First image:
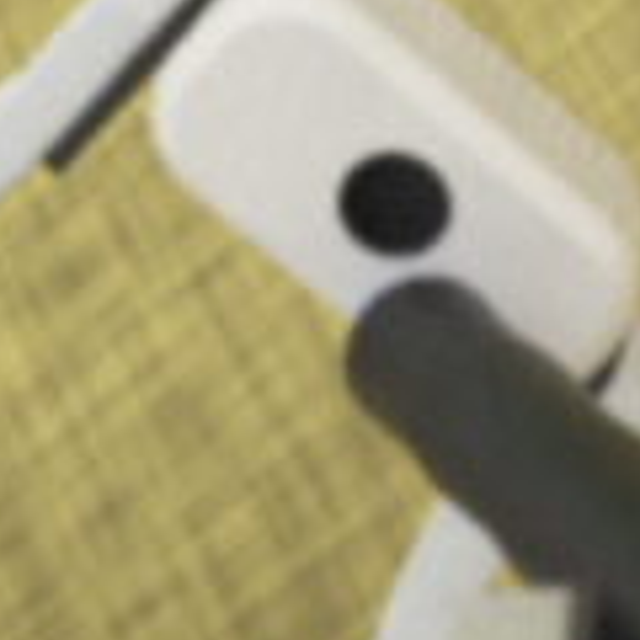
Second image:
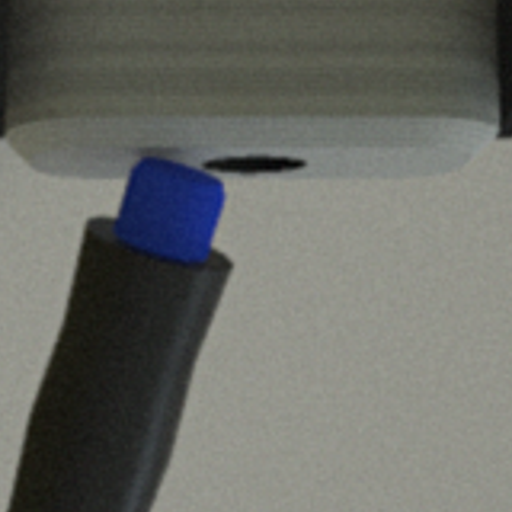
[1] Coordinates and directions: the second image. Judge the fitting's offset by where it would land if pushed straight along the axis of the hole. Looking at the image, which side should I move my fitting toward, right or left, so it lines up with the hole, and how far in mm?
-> Right, 5.3 mm
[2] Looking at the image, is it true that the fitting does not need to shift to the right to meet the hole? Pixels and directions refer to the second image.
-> No
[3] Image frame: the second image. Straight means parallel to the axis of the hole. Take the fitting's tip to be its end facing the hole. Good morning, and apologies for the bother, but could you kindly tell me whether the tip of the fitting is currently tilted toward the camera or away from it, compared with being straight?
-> Toward
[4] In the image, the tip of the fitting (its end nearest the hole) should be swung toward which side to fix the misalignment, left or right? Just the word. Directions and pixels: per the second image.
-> left
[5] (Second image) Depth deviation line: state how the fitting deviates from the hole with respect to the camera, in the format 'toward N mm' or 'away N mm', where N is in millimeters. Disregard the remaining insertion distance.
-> toward 6.8 mm
